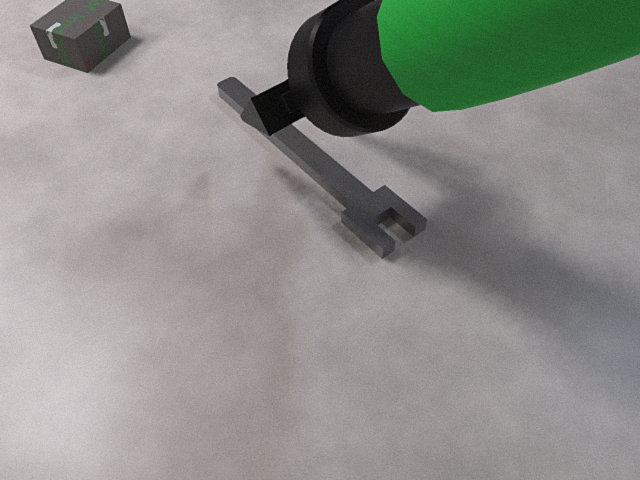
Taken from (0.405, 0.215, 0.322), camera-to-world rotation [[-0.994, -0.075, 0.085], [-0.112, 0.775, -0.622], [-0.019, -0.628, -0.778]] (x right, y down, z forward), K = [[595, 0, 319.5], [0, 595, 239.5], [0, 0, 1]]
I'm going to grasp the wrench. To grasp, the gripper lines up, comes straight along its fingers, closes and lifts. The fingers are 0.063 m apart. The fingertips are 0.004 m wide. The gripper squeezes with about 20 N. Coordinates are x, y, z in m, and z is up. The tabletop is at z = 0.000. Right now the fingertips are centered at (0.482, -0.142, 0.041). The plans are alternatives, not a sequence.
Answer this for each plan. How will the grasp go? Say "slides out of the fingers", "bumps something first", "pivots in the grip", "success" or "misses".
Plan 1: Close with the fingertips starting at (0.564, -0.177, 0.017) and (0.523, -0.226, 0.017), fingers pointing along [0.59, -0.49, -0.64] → misses
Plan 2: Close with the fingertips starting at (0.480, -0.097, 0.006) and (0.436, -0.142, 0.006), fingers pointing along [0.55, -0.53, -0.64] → success
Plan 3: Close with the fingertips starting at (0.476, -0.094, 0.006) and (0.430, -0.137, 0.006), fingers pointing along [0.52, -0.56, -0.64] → success
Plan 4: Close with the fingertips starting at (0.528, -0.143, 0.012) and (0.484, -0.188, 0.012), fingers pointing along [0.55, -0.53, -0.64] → slides out of the fingers
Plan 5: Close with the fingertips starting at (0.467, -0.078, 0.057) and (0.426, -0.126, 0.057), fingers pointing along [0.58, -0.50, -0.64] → misses
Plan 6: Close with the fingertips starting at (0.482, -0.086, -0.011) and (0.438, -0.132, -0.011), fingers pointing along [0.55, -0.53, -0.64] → bumps something first
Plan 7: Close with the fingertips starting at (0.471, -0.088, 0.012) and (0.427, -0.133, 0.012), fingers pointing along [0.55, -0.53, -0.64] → slides out of the fingers
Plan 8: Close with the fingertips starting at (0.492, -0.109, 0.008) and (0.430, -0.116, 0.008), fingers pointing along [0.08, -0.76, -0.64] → slides out of the fingers
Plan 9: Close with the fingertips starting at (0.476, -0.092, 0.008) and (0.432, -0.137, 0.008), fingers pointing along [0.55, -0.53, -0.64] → success
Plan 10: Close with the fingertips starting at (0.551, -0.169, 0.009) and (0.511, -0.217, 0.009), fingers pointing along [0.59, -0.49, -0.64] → pivots in the grip
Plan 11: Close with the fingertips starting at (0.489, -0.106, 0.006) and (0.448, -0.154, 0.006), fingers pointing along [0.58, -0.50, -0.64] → success
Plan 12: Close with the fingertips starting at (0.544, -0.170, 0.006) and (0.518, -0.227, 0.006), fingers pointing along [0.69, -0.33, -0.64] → pivots in the grip
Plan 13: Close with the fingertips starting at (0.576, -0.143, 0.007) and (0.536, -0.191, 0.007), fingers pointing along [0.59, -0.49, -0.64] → bumps something first
